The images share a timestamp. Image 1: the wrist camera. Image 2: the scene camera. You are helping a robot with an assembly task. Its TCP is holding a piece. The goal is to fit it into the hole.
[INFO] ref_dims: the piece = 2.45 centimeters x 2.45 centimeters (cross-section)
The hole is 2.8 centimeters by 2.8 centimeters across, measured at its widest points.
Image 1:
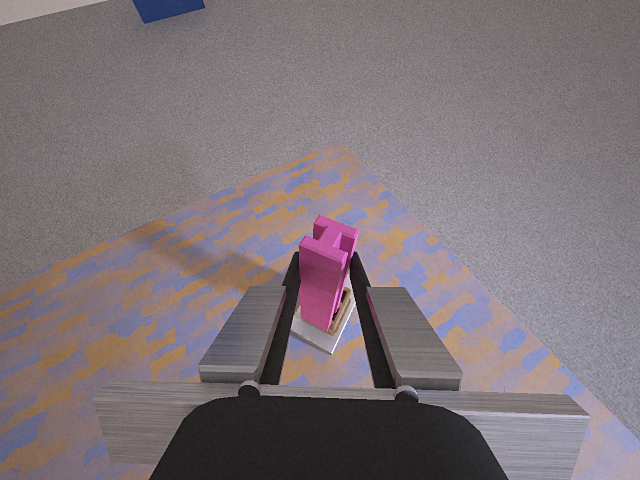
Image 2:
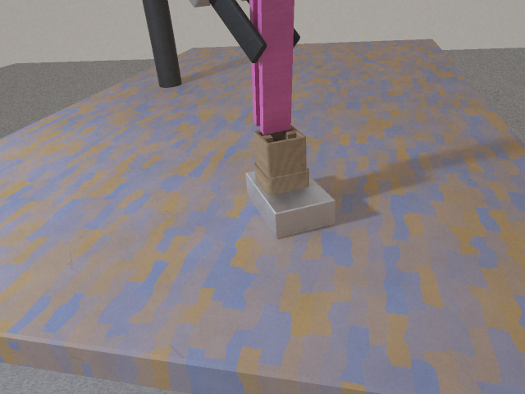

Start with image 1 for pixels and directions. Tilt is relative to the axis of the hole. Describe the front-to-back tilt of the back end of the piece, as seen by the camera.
Leaning away from the camera
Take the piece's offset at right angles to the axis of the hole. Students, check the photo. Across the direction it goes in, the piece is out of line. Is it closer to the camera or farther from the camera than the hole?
Closer
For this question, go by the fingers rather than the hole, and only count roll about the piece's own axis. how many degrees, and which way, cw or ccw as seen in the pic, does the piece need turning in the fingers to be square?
25° ccw
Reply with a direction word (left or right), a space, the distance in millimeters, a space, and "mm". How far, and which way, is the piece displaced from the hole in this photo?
left 5.7 mm
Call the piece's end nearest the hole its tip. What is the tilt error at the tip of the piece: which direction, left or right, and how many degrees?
Left, 4°
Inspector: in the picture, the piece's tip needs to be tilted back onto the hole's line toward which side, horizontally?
Right
